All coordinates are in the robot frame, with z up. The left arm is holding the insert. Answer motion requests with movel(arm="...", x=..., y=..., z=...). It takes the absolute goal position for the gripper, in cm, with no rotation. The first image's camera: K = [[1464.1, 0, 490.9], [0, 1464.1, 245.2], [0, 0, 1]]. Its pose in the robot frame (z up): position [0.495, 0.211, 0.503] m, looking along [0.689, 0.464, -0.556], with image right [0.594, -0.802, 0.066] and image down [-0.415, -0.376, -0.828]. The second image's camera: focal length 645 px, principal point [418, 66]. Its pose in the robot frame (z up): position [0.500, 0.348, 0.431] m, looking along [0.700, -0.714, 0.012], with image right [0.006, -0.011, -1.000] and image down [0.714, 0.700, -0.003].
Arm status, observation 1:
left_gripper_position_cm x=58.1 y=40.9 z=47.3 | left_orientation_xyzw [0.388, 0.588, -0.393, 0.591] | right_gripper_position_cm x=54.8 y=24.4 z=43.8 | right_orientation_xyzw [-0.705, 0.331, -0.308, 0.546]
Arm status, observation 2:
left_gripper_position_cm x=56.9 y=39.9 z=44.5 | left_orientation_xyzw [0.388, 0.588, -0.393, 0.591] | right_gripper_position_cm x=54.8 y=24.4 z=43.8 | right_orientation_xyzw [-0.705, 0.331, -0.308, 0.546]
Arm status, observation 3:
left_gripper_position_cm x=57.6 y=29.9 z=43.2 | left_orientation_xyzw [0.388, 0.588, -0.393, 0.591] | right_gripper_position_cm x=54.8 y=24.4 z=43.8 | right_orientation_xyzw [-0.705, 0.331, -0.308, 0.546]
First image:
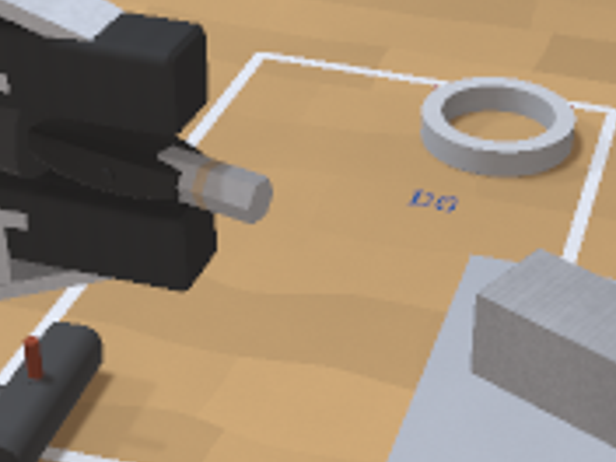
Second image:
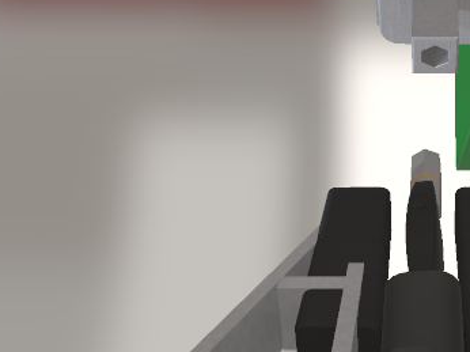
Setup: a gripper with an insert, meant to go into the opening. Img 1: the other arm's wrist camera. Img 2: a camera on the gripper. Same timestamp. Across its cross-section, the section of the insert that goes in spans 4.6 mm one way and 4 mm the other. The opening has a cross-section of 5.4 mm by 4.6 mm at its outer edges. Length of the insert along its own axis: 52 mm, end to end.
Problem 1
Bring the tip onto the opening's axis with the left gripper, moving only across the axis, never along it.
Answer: movel(arm="left", x=57.9, y=29.9, z=43.1)
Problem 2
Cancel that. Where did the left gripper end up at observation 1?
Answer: x=58.1 y=40.9 z=47.3
